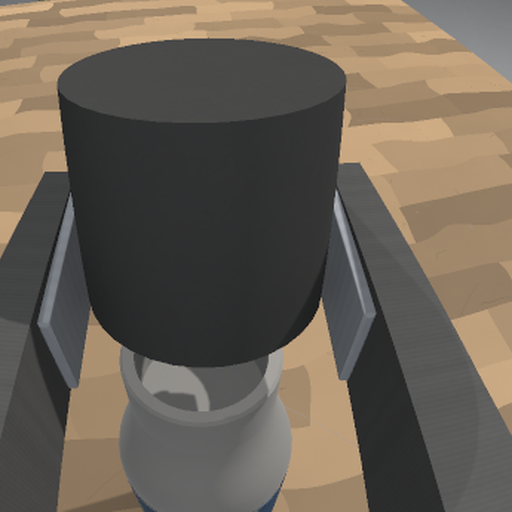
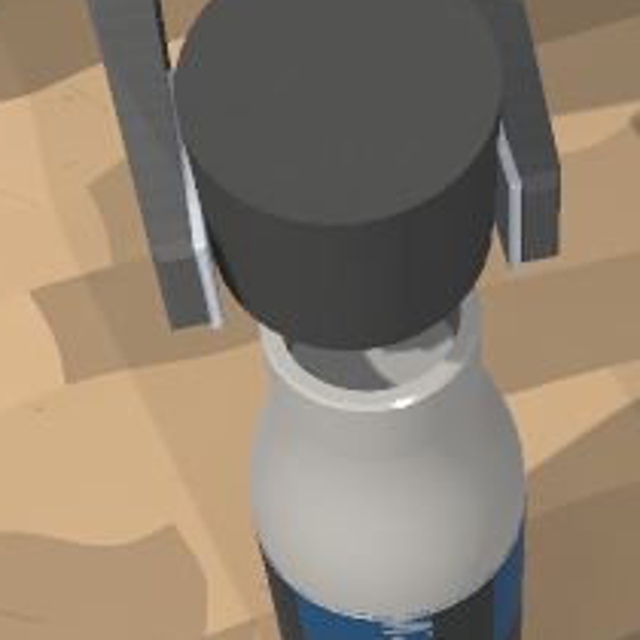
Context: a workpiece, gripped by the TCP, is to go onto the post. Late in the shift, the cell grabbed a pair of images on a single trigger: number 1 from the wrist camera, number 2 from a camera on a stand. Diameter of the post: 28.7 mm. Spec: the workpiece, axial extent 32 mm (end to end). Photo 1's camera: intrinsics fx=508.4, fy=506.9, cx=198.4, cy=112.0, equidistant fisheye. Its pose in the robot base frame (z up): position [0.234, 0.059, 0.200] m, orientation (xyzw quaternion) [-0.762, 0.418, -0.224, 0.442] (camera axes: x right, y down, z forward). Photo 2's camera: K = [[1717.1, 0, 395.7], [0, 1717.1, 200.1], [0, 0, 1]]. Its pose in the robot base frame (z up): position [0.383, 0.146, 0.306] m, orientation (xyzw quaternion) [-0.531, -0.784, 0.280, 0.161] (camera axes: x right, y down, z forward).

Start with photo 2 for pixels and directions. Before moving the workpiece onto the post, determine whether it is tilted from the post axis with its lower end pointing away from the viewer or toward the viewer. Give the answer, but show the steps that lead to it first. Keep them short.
If it were straight, the workpiece would be seen about 37° from end-on
It's seen about 27° from end-on
Its back end leans 37 - 27 = 10° toward the viewer, so its lower end points away from the viewer
So: away

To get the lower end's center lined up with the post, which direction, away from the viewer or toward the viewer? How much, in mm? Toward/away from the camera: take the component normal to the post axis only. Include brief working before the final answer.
Photo 2: lower end at [351, 221], post at [370, 312]
Photo 1: lower end at [205, 281], post at [201, 352]
Let g be the gap along the axis, d the offset away from photo 2's camera, and s the offset to the right in photo 2
s ≈ -1.1 mm
In photo 2 it looks 11.1 mm out along the axis: 0.56 g + 0.83 d = 11.1
In photo 1 it looks 10.5 mm out along the axis: 0.53 g - 0.84 d + 0.11 s = 10.5
Solving: g = 19.9 mm, d = -0.1 mm
So: away, 0.1 mm

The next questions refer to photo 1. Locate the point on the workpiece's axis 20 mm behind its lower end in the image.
[203, 160]

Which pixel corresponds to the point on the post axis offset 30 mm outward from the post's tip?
[195, 232]

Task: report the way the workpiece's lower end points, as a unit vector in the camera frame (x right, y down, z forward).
[0.02, 0.93, 0.36]

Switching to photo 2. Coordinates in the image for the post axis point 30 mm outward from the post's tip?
[355, 166]

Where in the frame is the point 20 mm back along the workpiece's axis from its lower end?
[343, 137]

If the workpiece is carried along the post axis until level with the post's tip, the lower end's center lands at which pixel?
[361, 313]

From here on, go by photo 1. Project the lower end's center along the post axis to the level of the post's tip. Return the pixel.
[207, 353]

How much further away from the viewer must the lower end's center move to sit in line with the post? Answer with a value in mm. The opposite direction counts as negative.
0.1
